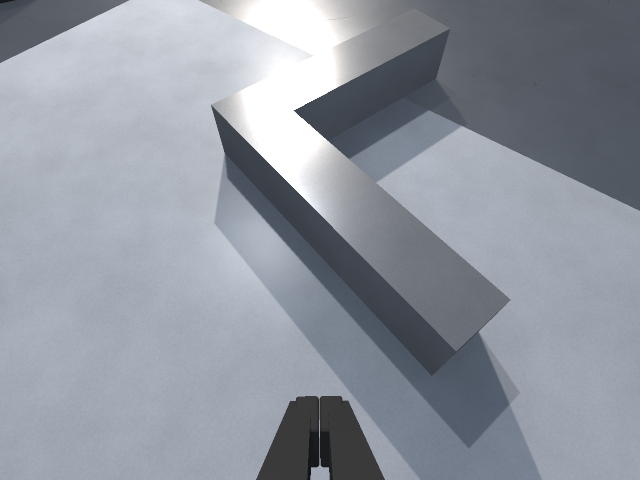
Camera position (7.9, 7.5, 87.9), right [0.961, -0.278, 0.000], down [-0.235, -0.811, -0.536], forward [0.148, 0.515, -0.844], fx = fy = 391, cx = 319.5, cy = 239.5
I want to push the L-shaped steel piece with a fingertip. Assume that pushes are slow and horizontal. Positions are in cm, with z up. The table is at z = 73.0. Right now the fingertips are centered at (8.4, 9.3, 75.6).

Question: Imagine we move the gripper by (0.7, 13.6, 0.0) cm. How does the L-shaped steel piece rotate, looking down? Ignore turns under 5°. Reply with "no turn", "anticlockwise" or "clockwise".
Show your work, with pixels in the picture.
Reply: The push goes from (319, 412) to (253, 108).
In the picture, it goes mostly up.
The center of mass is at (345, 146). Projected to the push's height, it's at (347, 129).
The push's line passes left of the center of mass.
Pushing up, left of the center of mass, turns it clockwise.
Answer: clockwise

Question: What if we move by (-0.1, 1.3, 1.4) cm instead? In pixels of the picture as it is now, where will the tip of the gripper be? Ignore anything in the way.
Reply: (303, 357)

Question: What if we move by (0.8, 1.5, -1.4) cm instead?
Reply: (330, 364)

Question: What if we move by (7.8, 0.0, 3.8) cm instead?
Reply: (634, 287)

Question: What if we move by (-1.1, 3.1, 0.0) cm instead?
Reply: (261, 324)

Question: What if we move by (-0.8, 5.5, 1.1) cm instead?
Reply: (249, 245)
